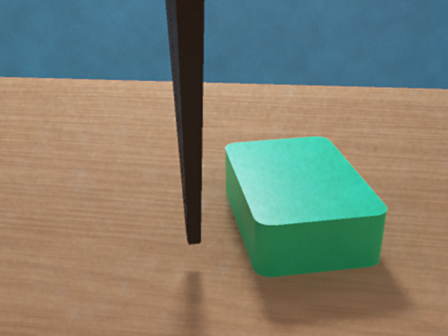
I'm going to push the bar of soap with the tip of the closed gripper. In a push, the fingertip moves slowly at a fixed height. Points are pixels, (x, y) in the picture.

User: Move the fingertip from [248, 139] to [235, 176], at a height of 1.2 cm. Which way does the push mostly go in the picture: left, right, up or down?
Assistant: down

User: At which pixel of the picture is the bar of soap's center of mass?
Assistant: [295, 198]

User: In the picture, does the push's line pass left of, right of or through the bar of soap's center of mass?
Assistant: Left of it

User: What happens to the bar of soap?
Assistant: It slides, and turns counterclockwise by about 15° (seen from above).
